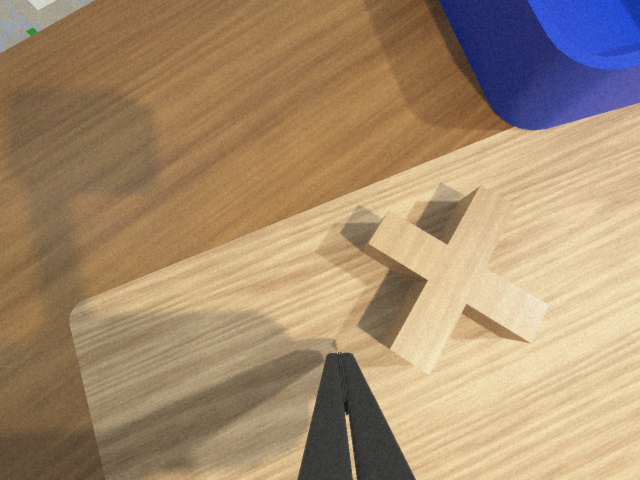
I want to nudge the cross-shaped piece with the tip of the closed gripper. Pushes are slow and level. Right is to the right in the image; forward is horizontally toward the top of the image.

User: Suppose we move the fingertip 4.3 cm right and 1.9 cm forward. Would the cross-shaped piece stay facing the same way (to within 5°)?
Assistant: No

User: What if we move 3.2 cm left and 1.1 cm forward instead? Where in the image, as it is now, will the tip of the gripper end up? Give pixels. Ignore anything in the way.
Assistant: (275, 333)

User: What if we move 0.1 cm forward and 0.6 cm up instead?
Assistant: (340, 357)

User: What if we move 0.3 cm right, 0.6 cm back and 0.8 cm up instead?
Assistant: (348, 374)
